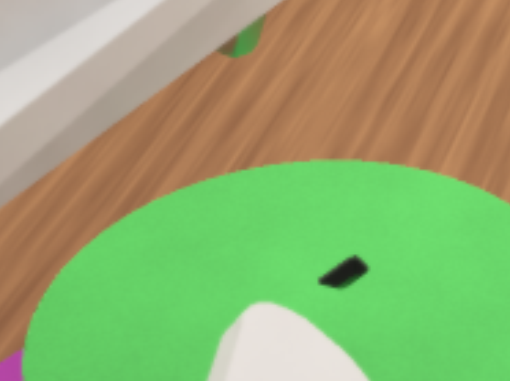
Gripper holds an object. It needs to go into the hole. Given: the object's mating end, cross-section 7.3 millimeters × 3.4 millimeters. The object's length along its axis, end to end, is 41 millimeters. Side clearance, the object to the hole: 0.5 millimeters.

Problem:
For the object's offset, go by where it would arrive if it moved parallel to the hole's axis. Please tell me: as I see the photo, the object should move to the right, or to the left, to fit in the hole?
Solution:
To the right
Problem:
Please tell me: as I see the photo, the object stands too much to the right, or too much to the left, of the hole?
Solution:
Too much to the left
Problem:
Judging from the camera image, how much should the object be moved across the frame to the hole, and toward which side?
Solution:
12.2 mm toward the right
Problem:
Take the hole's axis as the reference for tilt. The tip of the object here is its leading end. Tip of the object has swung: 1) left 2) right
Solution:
1
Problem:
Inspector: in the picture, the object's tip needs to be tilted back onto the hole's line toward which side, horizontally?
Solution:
Right
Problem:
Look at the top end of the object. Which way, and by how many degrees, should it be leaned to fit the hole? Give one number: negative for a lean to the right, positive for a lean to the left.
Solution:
+21°
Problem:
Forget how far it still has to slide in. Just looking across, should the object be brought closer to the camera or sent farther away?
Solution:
farther away
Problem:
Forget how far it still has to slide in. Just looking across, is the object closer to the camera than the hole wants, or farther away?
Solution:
closer
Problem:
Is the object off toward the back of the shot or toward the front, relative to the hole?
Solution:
Toward the front
